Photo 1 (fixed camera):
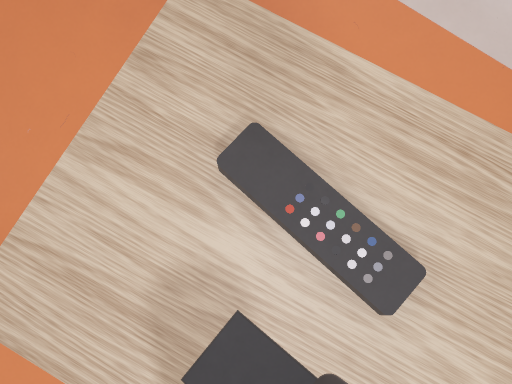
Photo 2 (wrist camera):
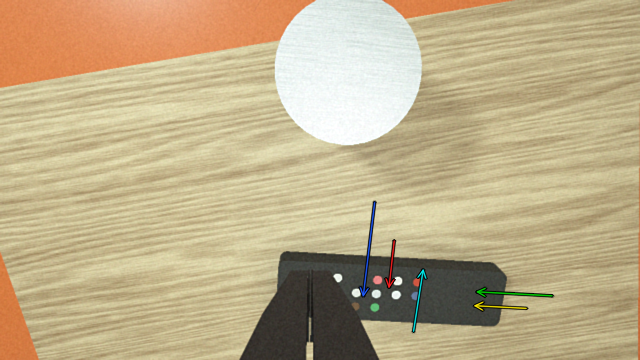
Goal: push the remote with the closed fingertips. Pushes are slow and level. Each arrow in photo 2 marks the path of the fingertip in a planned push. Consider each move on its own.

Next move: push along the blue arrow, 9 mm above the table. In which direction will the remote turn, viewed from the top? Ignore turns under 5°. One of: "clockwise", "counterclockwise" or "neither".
counterclockwise

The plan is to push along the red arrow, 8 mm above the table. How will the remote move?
It slides along with almost no turn.

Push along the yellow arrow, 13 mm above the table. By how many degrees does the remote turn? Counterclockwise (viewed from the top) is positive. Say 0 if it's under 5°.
0

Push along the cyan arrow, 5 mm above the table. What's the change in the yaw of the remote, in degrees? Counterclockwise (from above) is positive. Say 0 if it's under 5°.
26
